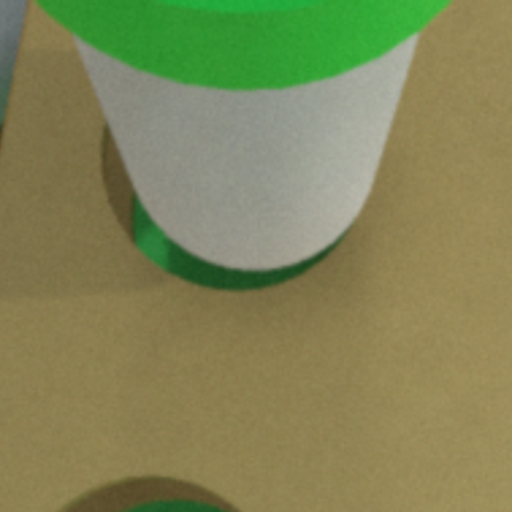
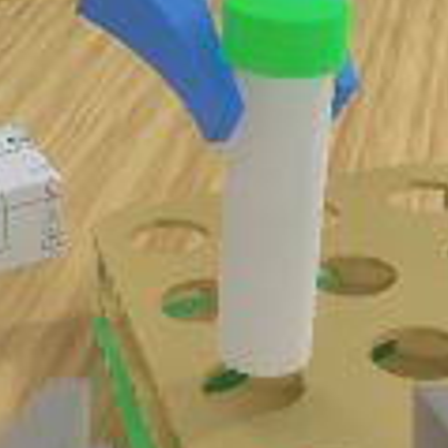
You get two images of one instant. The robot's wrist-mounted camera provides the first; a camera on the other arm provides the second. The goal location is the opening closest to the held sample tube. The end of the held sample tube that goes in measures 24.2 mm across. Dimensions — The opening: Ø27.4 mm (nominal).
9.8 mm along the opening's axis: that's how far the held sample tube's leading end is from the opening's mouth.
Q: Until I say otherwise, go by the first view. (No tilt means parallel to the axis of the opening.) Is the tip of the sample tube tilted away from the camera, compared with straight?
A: Yes
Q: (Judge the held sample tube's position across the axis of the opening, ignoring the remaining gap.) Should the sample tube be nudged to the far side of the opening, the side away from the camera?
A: Yes
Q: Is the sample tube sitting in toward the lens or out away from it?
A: in
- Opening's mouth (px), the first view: x=235, y=157
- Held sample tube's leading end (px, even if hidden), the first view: x=252, y=144
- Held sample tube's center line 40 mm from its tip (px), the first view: x=247, y=27
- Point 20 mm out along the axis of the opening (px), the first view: x=220, y=92
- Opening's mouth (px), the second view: x=253, y=383
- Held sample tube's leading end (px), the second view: x=262, y=351
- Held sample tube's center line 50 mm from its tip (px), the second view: x=274, y=177
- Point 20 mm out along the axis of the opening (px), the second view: x=250, y=316
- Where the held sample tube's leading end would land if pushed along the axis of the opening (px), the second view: x=263, y=384
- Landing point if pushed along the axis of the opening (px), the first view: x=257, y=173
